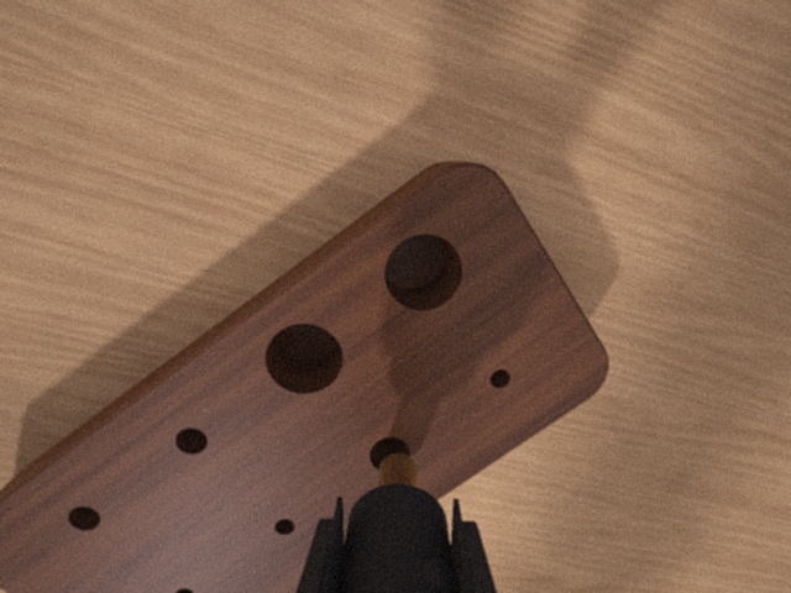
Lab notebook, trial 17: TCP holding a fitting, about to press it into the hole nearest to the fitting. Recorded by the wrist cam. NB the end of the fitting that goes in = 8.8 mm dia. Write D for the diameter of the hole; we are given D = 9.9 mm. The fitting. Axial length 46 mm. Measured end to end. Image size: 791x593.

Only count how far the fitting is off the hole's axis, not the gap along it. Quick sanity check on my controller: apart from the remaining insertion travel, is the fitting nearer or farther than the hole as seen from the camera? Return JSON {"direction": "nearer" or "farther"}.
{"direction": "farther"}

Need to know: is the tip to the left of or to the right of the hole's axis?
Right

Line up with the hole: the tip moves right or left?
Left

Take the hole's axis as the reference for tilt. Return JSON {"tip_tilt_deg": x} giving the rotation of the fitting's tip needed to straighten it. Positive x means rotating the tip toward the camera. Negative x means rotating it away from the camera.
{"tip_tilt_deg": 2}

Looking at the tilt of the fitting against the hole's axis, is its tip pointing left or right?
Right

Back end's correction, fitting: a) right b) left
a

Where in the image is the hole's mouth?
(389, 454)

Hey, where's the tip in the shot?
(398, 468)

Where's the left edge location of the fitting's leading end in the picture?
(380, 470)

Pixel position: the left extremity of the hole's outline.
(369, 458)

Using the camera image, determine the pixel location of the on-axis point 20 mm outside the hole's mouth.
(400, 518)

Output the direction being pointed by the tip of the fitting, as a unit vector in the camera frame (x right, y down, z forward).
[0.01, -0.28, 0.96]

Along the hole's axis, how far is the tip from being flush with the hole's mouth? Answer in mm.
3.7 mm

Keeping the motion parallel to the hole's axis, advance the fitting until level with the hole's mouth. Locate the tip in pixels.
(396, 458)
